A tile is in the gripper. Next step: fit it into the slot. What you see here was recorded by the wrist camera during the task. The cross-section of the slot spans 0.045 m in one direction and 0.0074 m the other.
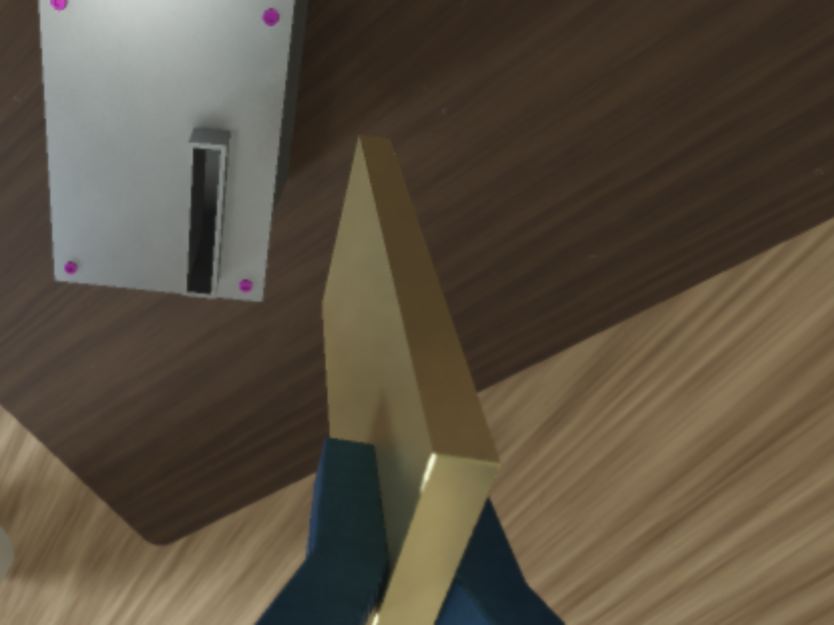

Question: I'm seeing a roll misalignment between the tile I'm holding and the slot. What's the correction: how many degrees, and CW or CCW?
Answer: 3° CCW

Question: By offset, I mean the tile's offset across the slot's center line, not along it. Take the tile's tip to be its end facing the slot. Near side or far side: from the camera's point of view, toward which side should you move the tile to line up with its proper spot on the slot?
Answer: Far side

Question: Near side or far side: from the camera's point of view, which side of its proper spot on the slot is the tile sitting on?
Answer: Near side

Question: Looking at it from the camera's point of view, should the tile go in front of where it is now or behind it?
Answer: behind

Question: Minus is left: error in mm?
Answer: 38.1 mm
